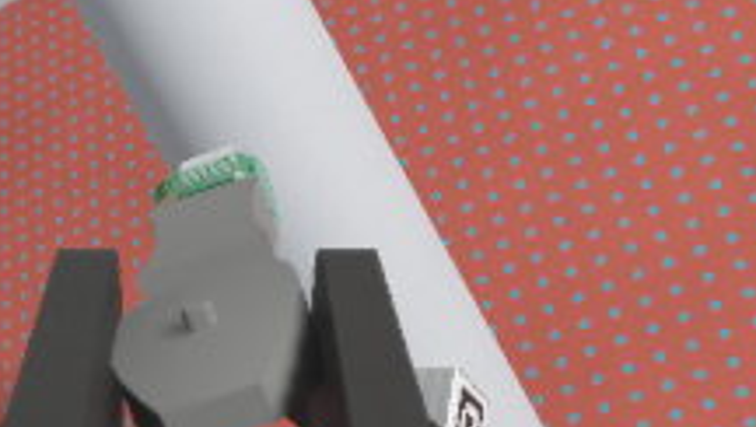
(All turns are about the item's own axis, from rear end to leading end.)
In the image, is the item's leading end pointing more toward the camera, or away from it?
away
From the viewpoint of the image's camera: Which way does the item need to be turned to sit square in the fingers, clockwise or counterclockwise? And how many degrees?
clockwise, 19 degrees
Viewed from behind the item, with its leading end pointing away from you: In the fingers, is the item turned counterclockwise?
yes
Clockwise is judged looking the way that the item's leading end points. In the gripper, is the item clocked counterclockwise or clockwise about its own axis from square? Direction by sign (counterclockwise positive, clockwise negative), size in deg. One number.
19
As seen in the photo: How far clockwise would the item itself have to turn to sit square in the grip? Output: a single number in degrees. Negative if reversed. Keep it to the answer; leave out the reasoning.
19
